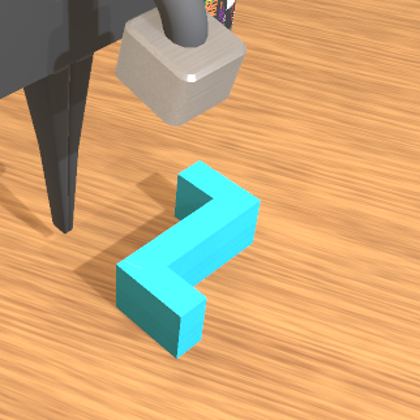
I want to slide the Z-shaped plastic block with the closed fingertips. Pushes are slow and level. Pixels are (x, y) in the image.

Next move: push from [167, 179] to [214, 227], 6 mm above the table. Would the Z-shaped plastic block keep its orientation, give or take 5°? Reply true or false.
false
